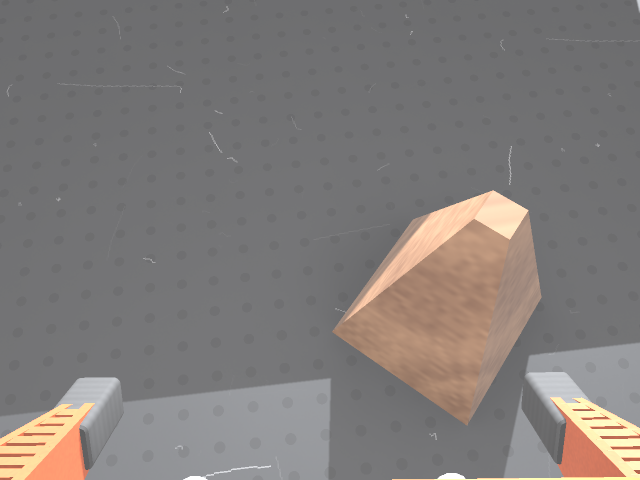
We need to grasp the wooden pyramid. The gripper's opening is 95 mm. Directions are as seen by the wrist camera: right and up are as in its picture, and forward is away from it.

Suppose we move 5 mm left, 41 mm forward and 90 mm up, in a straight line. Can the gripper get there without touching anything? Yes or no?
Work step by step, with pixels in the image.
Path of the gripper's tip: (322, 394) to (307, 68)
Height above the table: 74 mm to 74 mm
After 28 mm, a finger hits the wooden pyramid at (503, 264).
Answer: No
